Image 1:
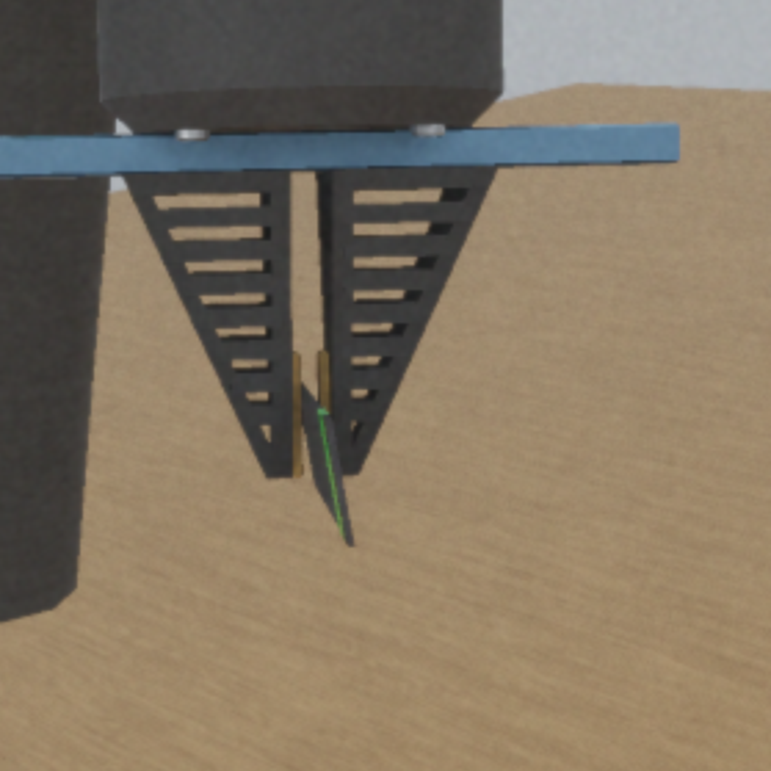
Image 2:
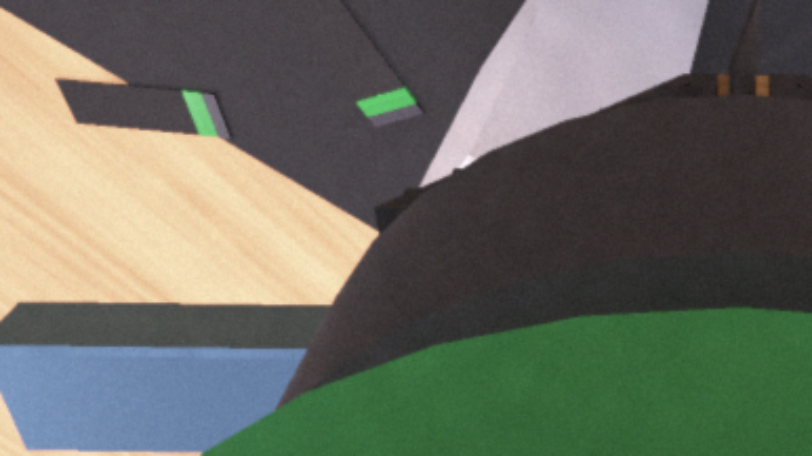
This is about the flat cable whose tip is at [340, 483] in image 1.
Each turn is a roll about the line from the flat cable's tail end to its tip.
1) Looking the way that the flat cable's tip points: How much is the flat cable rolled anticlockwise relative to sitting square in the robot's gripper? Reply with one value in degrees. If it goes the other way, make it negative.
-9
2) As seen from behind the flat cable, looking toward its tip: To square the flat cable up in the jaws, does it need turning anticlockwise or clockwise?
anticlockwise
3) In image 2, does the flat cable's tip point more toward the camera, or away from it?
away
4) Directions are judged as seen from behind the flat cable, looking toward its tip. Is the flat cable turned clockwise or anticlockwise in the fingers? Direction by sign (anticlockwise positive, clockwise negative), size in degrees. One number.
-9
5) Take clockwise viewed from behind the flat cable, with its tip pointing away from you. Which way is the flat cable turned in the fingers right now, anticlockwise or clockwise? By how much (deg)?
9° clockwise
